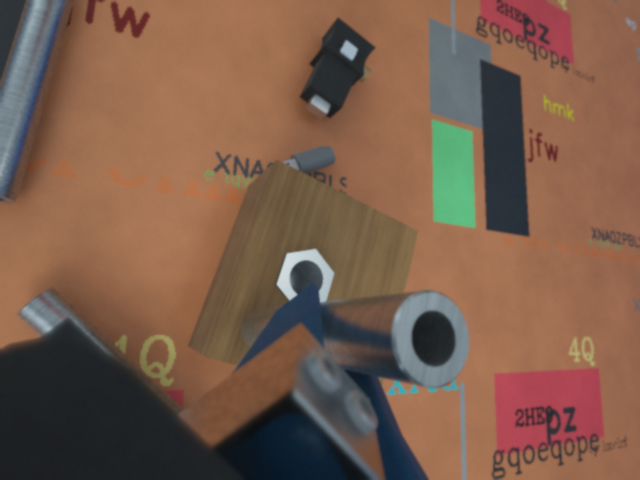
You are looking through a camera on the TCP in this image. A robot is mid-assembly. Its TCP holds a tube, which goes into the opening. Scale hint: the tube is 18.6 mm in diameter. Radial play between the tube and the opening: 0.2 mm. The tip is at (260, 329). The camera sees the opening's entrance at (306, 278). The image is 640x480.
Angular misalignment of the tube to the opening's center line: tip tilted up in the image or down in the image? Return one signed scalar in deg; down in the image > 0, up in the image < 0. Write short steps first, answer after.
Tip at (260, 329)
50 mm back along its center line: (298, 331)
If it were straight, that would be at (304, 337)
The difference has a component of 6.3 px up in the image
At about 2.87 px/mm, that's 6.3 / 2.87 = 2.2 mm
Its rear end leans asin(2.2 / 50) = 3° that way, so its tip points down in the image
=> +3

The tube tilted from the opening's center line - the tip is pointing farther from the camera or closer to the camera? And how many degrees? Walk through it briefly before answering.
If it were straight, the tube would be seen about 18° from end-on
It's seen about 16° from end-on
Its rear end leans 18 - 16 = 2° closer to the camera, so its tip points farther from the camera
=> 2 degrees farther

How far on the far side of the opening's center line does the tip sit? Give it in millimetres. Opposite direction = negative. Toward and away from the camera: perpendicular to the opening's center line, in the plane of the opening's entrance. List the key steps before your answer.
Tip at (260, 329), opening at (306, 278)
Gap along the axis ≈ 2.3 mm
Pushed straight in, it lands at (259, 328)
Its miss has a component of 46.5 px closer to the camera
Scale that way ≈ 1.91 px/mm
Offset = 46.5 / 1.91 = 24.3 mm
=> -24.3

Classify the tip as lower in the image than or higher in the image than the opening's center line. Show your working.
Tip at (260, 329), opening at (306, 278)
Gap along the axis ≈ 2.3 mm
Pushed straight in, it lands at (259, 328)
Its miss has a component of 50.1 px down in the image
Scale that way ≈ 2.06 px/mm
Offset = 50.1 / 2.06 = 24.3 mm
=> lower
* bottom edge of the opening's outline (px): (306, 297)
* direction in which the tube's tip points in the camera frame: [-0.40, 0.18, 0.90]
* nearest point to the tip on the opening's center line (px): (308, 278)
